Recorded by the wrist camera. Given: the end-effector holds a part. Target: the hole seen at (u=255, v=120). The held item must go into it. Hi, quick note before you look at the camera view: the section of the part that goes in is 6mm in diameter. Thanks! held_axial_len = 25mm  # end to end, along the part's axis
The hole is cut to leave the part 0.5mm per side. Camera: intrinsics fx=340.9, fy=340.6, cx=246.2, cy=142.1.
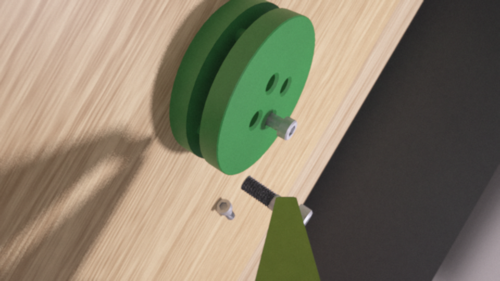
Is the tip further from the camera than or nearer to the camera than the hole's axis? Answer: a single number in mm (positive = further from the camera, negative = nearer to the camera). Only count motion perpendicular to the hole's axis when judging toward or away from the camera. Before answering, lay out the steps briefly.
Tip at [245, 182], hole at [255, 120]
Gap along the axis ≈ 11.3 mm
Pushed straight in, it lands at [219, 165]
Its miss has a component of 7.7 px nearer to the camera
Scale that way ≈ 0.99 px/mm
Offset = 7.7 / 0.99 = 7.8 mm
So: -7.8
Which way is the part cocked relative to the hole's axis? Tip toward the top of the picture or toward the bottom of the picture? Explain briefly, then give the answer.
Tip at [245, 182]
20 mm back along its center line: [293, 215]
If it were straight, that would be at [294, 213]
The difference has a component of 2.3 px toward the bottom of the picture
At about 3.04 px/mm, that's 2.3 / 3.04 = 0.8 mm
Its rear end leans asin(0.8 / 20) = 2° that way, so its tip points toward the top of the picture
So: Up
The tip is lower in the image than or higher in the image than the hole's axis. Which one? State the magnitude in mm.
Lower, 21.3 mm
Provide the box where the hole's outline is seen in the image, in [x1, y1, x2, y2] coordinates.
[250, 112, 261, 128]
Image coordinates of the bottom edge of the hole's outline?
[251, 128]
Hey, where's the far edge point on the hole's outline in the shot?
[258, 122]
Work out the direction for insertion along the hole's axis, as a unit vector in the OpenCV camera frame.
[-0.81, -0.47, 0.35]
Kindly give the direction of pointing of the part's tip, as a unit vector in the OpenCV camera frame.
[-0.80, -0.51, 0.31]
